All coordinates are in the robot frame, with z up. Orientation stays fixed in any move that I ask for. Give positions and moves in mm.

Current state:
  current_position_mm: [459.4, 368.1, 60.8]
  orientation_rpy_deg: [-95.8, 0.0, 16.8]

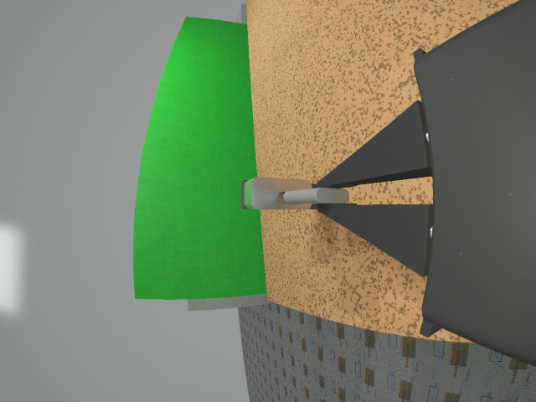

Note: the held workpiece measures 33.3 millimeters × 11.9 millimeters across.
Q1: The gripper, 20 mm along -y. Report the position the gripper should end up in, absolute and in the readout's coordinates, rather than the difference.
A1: [459.4, 348.1, 60.8]
